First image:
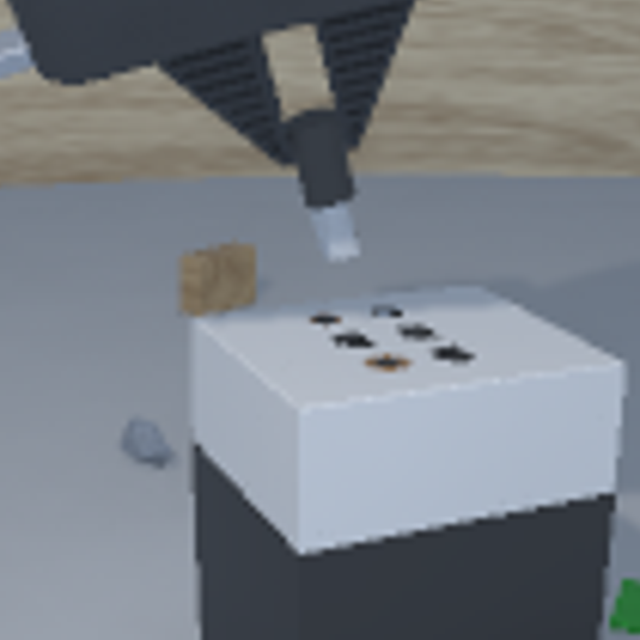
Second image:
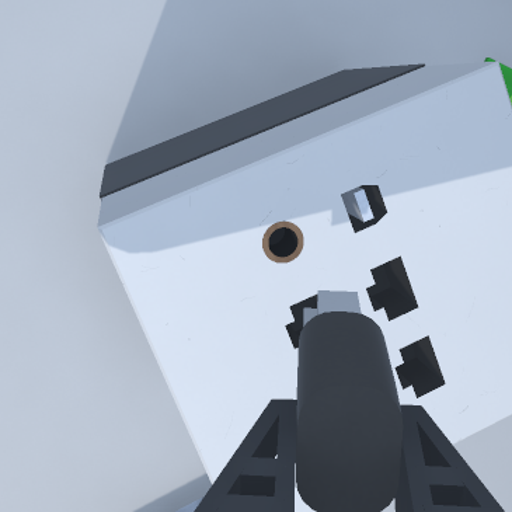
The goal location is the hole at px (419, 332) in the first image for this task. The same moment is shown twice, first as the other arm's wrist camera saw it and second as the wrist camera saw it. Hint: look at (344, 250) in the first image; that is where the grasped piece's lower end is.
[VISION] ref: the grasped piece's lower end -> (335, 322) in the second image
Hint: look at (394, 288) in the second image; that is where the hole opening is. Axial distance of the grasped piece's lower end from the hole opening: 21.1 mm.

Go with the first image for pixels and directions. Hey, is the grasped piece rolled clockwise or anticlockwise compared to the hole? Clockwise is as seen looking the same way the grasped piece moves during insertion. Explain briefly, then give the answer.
Across its tip, its midline runs from (327, 255) to (361, 246)
Matched to the hole, that would run from (329, 256) to (360, 244)
So it's rolled about 22° clockwise
Final answer: Clockwise

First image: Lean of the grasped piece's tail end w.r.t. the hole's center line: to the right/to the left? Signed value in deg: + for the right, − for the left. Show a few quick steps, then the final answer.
Tip at (344, 250)
30 mm back along its center line: (316, 139)
If it were straight, that would be at (348, 132)
The difference has a component of 31.1 px to the left
At about 4.11 px/mm, that's 31.1 / 4.11 = 7.6 mm
Its tail end leans asin(7.6 / 30) = 15° that way, so its tip points to the right
Final answer: -15

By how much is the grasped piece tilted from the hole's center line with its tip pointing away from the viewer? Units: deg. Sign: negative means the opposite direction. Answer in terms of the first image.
7

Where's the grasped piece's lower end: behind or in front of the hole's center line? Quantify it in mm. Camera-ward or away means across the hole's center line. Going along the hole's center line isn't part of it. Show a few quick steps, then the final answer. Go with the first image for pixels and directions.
The first image: tip at (344, 250), hole at (419, 332)
The second image: tip at (335, 322), hole at (394, 288)
Let g be the gap along the axis, d the offset away from the first image's camera, and s the offset to the right in the first image
s ≈ -19.6 mm
In the first image it looks 19.9 mm out along the axis: 0.95 g + 0.3 d + 0.01 s = 19.9
In the second image it looks 10.5 mm across the axis (down is positive): -0.85 d - 0.53 s = 10.5
Solving: g = 21.2 mm, d = -0.1 mm
Final answer: 0.1 mm in front

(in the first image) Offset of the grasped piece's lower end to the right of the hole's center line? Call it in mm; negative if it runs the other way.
-19.6

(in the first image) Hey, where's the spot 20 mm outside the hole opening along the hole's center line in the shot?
(422, 256)

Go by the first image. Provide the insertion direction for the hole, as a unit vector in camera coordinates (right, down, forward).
[-0.07, 0.89, 0.45]

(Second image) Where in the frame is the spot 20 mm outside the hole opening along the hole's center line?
(438, 321)

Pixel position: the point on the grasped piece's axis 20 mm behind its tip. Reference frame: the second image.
(342, 384)

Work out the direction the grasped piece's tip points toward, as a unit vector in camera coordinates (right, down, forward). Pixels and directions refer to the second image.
[0.04, -0.23, 0.97]

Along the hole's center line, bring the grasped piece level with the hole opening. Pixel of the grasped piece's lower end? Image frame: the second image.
(303, 287)

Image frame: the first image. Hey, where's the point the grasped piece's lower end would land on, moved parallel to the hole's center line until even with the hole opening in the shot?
(342, 330)

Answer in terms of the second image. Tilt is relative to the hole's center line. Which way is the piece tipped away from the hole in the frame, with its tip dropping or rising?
rising

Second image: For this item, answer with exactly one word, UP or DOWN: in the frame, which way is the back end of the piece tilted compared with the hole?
DOWN
